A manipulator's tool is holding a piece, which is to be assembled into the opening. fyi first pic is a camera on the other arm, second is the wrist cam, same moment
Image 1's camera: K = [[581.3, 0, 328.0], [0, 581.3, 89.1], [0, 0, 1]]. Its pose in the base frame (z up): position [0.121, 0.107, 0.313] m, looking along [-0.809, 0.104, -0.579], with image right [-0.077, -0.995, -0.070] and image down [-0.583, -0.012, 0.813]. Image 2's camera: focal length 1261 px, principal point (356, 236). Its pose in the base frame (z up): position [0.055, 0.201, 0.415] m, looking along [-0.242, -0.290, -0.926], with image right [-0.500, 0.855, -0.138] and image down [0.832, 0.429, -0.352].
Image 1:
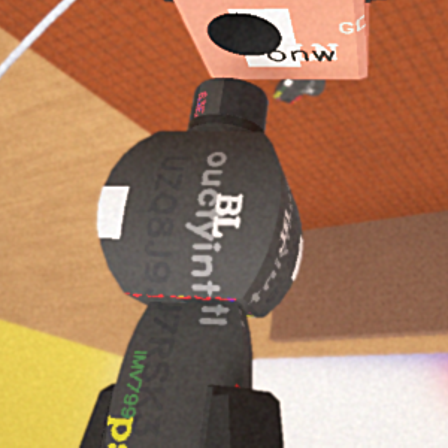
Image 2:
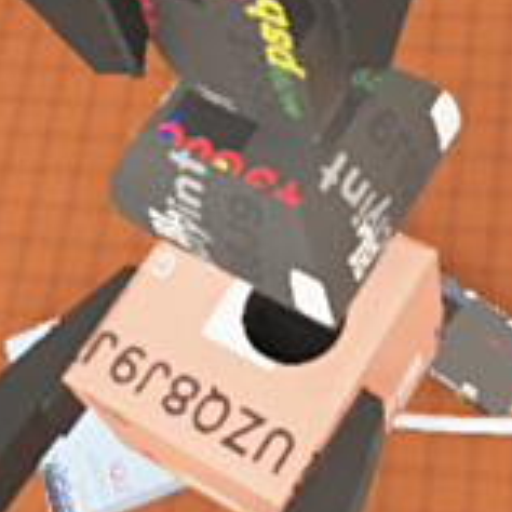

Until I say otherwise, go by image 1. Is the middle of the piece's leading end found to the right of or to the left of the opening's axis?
Left
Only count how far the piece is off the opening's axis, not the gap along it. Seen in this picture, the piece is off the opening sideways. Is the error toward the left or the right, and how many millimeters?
Toward the left, 1 mm
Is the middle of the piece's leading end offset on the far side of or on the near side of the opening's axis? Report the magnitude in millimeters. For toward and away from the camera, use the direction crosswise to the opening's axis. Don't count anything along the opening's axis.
Far side, 6 mm
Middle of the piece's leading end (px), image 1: (232, 95)
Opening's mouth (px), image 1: (244, 35)
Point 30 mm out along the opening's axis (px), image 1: (225, 156)
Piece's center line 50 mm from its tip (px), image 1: (194, 332)
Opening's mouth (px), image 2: (293, 314)
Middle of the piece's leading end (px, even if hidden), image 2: (315, 259)
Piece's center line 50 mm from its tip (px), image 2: (260, 77)
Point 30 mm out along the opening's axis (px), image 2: (262, 232)
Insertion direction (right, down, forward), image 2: [0.10, 0.43, 0.90]
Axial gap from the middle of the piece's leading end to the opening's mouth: 13 mm
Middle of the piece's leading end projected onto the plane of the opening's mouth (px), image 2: (325, 292)
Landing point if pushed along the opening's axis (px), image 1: (239, 49)
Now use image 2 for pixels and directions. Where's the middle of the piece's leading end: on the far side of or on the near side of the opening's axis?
Far side
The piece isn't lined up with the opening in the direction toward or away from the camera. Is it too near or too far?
Too far
